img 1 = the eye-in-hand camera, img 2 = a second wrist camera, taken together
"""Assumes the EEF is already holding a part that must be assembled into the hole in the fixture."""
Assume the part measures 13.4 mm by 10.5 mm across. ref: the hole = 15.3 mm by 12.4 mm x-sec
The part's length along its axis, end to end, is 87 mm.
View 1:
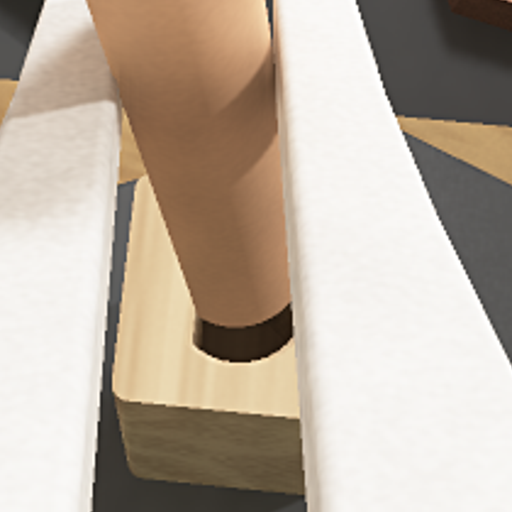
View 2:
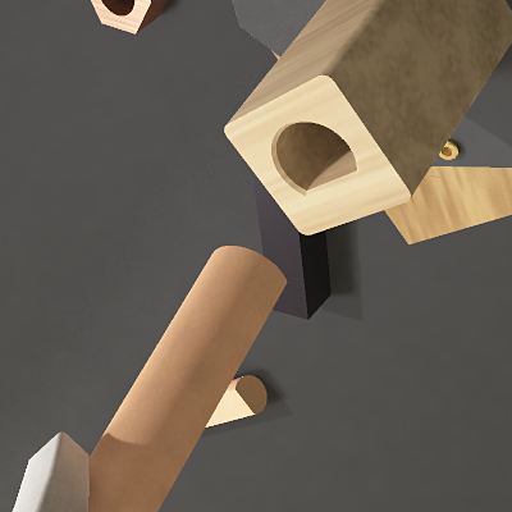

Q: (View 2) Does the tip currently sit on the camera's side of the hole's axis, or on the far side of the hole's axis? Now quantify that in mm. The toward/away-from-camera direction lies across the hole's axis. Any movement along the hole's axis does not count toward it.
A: Camera's side, 4 mm

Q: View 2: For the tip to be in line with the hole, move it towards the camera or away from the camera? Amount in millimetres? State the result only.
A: Away, 4 mm

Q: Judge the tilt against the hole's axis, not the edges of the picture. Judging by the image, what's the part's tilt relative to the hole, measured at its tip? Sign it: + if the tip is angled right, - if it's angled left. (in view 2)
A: -5°

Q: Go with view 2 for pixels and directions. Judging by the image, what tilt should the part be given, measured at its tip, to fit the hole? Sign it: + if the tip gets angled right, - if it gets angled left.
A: 5°

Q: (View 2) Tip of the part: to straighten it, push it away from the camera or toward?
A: Away

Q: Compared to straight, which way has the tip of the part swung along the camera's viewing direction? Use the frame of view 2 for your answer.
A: Toward the camera

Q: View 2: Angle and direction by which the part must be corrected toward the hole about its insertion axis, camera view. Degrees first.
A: 6° clockwise

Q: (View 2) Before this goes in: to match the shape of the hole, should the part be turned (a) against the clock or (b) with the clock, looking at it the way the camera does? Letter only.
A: b
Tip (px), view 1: (237, 259)
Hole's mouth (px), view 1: (239, 293)
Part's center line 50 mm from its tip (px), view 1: (176, 34)
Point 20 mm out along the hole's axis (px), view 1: (242, 242)
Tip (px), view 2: (249, 275)
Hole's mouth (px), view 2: (314, 162)
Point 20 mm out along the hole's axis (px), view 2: (258, 238)
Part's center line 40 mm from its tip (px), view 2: (126, 484)
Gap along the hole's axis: 30 mm
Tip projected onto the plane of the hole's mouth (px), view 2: (335, 154)
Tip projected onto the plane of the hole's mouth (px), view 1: (232, 336)
